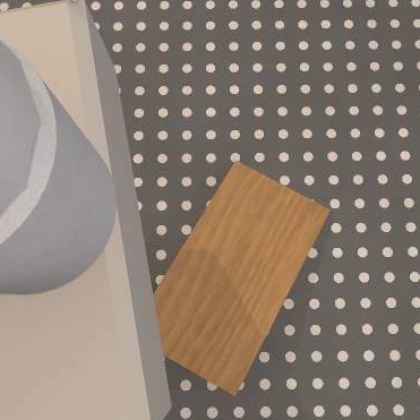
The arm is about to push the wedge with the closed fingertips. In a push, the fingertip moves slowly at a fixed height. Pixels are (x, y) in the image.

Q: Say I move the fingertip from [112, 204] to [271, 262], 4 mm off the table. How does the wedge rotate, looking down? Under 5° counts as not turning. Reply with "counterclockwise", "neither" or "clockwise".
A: clockwise
